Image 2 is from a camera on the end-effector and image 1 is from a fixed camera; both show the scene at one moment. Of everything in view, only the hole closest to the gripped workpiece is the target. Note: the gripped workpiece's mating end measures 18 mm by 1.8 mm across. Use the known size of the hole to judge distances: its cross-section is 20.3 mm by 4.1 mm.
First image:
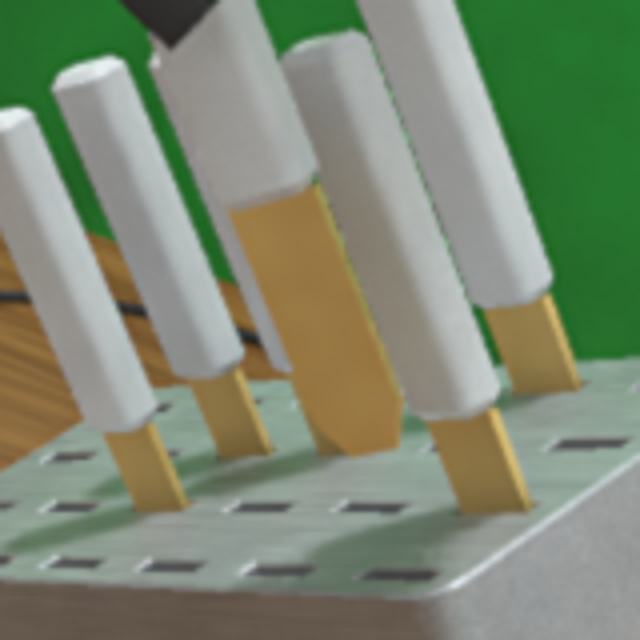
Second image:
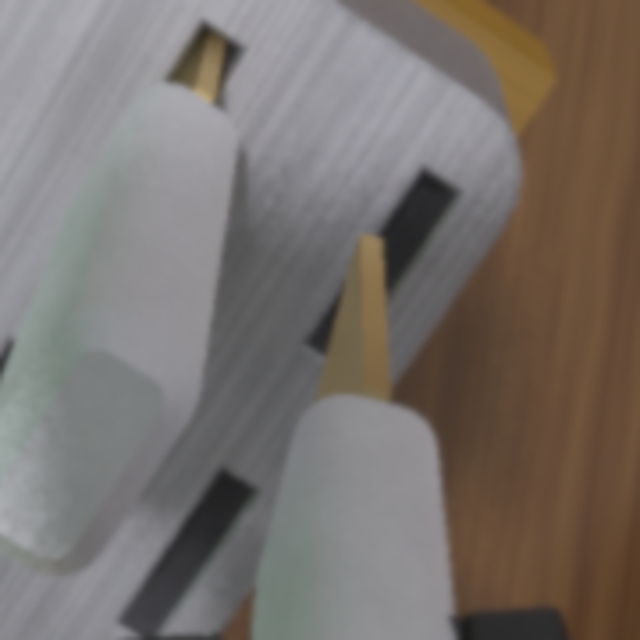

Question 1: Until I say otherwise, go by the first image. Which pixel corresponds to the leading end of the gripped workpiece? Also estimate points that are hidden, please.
[375, 452]
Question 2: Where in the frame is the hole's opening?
[399, 573]
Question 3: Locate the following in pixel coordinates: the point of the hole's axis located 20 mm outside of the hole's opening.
[357, 469]
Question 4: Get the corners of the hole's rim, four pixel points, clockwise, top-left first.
[355, 577], [372, 566], [445, 568], [428, 580]
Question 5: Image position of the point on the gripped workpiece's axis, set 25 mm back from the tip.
[321, 318]
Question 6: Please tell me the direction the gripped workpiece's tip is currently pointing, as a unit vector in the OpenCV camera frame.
[0.39, 0.83, 0.39]
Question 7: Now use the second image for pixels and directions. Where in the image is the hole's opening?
[380, 271]
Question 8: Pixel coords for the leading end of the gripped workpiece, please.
[343, 310]
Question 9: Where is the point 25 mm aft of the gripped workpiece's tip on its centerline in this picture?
[344, 405]
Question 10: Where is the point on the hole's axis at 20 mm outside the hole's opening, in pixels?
[384, 335]
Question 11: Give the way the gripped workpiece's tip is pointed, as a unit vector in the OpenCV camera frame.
[0.02, -0.47, 0.88]
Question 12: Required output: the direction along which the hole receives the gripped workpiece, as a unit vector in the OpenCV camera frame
[0.02, -0.47, 0.88]
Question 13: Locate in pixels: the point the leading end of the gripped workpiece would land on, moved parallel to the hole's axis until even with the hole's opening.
[343, 244]
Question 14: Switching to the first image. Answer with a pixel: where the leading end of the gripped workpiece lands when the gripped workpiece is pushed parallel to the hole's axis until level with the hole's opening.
[418, 560]
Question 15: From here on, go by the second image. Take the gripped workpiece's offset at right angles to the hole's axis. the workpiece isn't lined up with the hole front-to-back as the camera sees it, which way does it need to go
back, away from the camera
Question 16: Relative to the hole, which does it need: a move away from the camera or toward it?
away
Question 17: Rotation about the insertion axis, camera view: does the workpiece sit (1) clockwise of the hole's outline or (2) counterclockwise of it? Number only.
2
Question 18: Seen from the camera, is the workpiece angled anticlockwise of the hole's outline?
Yes
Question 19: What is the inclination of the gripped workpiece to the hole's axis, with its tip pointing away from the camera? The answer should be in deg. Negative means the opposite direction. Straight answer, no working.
0.0
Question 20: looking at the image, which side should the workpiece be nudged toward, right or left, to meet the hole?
right
